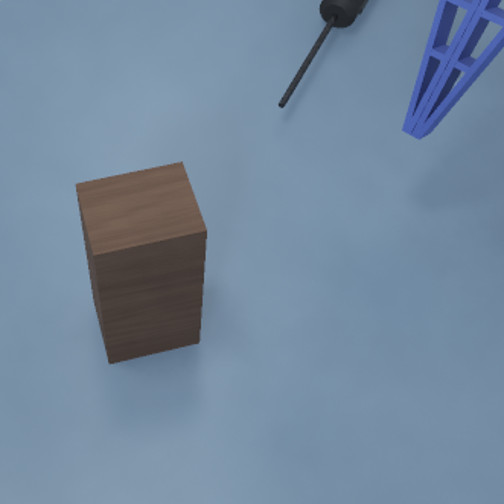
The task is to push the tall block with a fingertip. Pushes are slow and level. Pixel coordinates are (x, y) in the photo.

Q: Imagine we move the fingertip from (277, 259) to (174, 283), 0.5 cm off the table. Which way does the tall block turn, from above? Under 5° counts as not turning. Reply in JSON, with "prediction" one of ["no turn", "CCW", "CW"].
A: {"prediction": "CCW"}

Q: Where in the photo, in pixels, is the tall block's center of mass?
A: (143, 270)
